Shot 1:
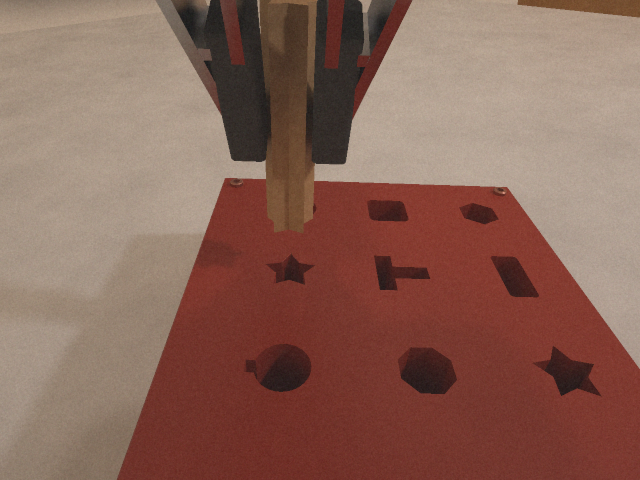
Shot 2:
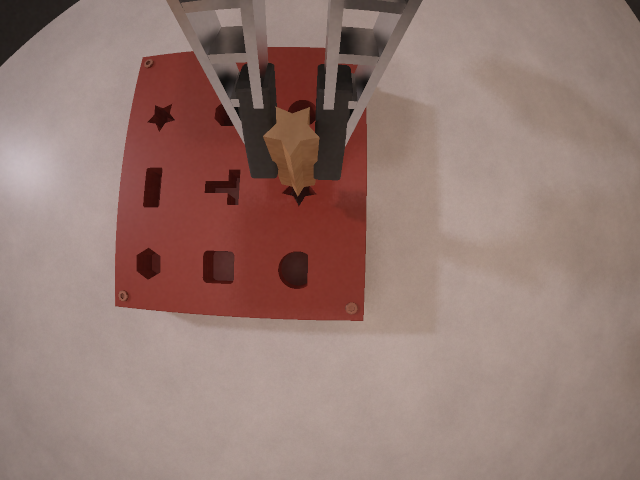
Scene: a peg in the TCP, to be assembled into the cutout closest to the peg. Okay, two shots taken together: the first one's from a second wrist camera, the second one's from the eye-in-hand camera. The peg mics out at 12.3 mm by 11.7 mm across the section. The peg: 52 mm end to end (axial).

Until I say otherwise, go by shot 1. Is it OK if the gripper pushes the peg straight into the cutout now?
Yes. It's lined up and straight, so push it straight in.
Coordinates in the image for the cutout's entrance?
(289, 269)
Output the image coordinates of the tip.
(289, 221)
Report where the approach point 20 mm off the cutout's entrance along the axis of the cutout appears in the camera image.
(289, 211)
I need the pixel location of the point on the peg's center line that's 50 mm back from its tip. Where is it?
(289, 13)
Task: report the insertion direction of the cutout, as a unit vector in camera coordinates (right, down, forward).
[-0.04, 0.80, 0.59]
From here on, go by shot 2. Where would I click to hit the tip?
(298, 179)
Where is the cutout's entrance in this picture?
(299, 188)
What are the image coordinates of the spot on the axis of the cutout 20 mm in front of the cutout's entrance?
(298, 177)
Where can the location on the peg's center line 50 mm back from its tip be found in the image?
(291, 131)
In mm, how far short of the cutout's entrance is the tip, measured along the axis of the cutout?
16.8 mm
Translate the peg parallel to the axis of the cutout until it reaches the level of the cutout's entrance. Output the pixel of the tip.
(299, 188)
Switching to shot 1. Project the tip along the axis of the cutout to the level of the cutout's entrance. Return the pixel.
(289, 269)
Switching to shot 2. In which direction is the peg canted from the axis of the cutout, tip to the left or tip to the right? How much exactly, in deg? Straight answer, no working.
0°
